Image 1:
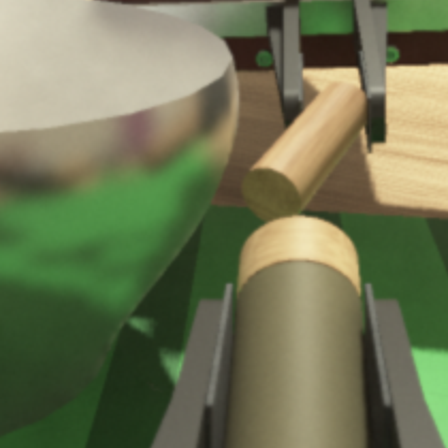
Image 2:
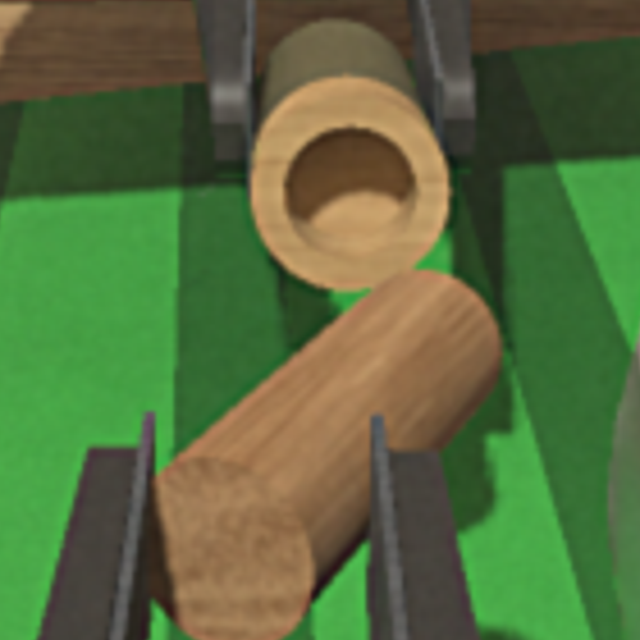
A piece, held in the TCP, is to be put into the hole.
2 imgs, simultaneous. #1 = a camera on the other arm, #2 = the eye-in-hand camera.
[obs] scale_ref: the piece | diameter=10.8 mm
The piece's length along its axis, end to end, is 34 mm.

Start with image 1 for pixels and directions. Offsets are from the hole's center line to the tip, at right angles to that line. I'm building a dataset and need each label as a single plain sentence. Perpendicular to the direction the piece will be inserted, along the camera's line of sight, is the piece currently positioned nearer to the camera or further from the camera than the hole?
It is positioned further from the camera.

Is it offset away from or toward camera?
Away

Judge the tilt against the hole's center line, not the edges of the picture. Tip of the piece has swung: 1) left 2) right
1

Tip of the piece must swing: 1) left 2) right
2

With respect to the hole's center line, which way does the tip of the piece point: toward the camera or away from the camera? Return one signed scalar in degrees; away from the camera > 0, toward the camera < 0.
-1.4
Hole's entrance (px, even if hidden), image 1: [298, 264]
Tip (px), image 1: [271, 196]
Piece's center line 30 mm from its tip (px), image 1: [338, 114]
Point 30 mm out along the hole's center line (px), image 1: [298, 144]
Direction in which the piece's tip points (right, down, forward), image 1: [-0.41, 0.36, -0.84]
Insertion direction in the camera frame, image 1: [0.00, 0.43, -0.90]
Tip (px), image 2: [428, 344]
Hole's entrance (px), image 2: [350, 192]
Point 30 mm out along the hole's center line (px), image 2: [367, 302]
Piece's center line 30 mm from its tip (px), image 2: [248, 526]
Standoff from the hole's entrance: 22.8 mm
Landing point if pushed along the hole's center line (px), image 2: [406, 255]
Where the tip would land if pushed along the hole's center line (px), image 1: [266, 294]

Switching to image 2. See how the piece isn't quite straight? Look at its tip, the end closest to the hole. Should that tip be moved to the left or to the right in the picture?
Left

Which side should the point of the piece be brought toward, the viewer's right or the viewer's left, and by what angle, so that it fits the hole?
The viewer's left, 24.0°
